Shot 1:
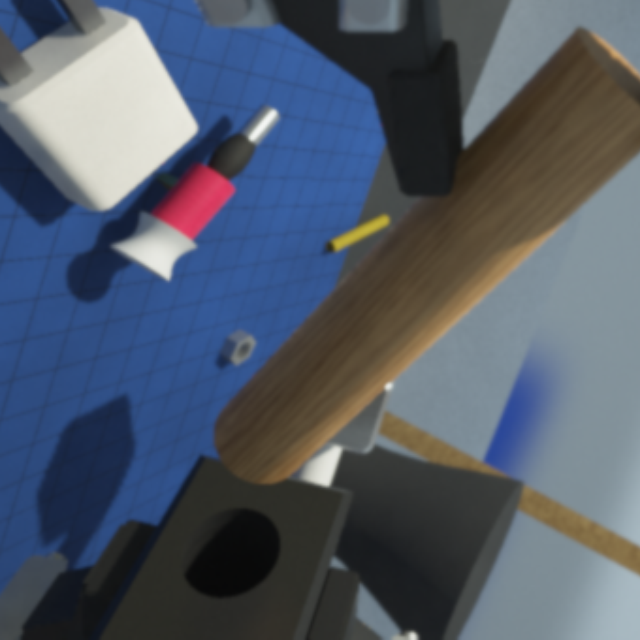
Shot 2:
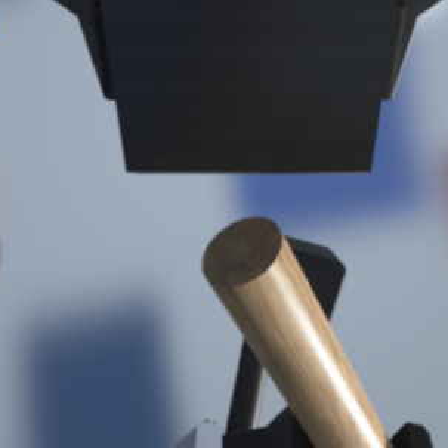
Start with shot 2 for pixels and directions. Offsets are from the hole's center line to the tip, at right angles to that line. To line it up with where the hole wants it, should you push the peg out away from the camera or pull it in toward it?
Push out
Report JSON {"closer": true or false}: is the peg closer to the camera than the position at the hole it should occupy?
{"closer": true}
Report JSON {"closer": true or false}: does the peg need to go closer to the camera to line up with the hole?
{"closer": false}
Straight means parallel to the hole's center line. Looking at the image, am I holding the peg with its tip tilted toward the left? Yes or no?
Yes
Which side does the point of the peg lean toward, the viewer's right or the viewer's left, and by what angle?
The viewer's left, 23°
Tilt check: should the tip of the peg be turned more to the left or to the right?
right
